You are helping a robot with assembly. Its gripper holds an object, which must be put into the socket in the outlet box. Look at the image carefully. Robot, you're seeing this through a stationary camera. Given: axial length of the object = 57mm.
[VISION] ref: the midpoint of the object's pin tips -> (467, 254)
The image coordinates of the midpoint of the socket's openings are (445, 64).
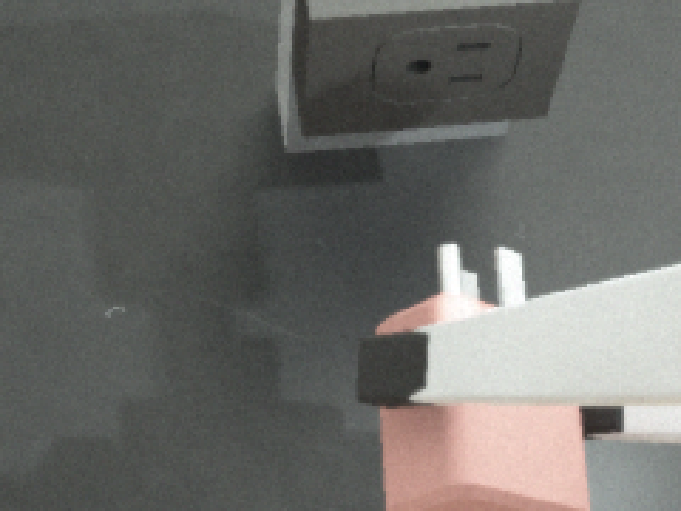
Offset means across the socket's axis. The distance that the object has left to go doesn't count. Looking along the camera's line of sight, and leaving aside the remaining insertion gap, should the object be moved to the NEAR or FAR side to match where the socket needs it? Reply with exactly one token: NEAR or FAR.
NEAR
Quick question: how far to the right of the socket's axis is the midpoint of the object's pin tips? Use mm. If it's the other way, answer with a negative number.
-2.7
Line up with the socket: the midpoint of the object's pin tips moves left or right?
right
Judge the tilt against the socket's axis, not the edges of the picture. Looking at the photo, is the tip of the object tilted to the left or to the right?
To the right.
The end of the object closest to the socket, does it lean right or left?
It leans right.
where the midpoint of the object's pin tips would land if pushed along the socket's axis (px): (437, 87)
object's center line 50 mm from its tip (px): (487, 488)
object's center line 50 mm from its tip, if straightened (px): (509, 484)
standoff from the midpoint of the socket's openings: 40.9 mm
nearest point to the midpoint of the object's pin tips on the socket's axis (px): (477, 234)
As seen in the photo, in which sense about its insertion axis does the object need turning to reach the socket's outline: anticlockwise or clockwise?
anticlockwise
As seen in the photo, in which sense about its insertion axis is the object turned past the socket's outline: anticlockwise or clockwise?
clockwise
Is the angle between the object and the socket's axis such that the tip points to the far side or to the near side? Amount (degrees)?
near side, 1 degree
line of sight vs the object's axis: 66 degrees
